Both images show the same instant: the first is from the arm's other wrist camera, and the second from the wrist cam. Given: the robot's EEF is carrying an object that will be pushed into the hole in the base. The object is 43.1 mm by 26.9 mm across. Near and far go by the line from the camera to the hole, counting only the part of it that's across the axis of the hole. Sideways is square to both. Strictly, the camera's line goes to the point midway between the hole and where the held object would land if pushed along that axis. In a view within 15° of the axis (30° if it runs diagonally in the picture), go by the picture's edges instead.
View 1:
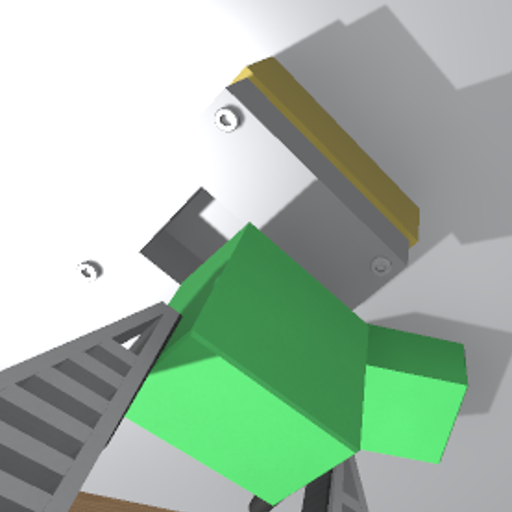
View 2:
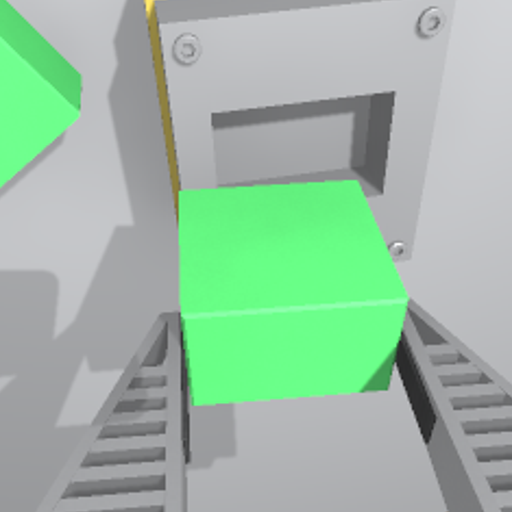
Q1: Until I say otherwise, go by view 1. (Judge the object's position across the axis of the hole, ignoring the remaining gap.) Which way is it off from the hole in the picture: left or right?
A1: Right
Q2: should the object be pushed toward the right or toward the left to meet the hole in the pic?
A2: toward the left
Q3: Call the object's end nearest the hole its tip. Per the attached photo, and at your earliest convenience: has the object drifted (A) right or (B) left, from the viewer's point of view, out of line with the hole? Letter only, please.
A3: A
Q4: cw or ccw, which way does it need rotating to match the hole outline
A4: ccw
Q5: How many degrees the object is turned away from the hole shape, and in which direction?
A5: 2° clockwise
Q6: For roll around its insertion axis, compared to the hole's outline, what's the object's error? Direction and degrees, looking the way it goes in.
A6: Clockwise 2°
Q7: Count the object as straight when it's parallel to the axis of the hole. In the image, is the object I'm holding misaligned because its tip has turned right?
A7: No
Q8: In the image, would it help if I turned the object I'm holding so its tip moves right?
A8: Yes
